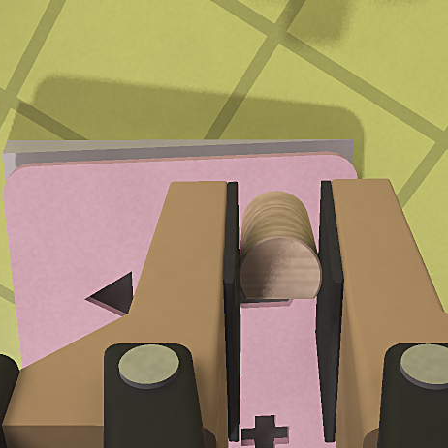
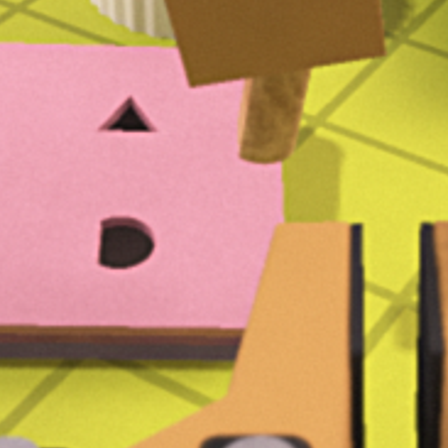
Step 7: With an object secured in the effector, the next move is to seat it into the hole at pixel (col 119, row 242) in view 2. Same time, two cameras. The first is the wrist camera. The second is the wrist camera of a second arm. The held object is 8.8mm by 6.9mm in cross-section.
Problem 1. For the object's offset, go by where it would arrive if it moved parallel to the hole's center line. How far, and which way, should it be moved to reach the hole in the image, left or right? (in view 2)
17.5 mm left
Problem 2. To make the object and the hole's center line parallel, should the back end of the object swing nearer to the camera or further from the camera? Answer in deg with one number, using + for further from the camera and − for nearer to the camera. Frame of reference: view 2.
-6
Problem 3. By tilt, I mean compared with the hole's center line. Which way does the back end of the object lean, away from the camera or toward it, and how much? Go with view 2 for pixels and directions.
Away from the camera, 6 degrees.
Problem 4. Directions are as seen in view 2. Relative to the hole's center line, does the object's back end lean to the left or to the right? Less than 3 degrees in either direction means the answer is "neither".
Right
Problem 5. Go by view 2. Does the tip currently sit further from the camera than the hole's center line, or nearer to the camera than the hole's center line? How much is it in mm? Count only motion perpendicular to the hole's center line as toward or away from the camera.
Further, 0.4 mm
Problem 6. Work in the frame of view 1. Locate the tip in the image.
(275, 223)
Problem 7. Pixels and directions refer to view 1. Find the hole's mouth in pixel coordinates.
(265, 291)
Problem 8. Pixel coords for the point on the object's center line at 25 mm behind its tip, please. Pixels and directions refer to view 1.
(279, 276)
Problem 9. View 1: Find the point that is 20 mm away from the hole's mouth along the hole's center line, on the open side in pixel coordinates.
(283, 349)
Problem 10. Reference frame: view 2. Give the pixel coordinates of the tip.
(258, 142)
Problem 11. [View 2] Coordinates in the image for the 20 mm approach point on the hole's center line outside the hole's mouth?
(110, 129)
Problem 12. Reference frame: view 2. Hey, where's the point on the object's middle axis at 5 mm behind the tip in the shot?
(264, 108)
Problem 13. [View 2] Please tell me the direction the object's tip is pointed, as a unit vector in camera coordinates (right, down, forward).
[-0.17, 0.67, 0.72]
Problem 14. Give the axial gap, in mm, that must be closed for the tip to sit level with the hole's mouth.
17.6 mm
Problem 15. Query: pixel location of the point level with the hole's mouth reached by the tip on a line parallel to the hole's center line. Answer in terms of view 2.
(253, 239)
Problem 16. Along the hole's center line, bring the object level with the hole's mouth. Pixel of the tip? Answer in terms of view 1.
(260, 184)
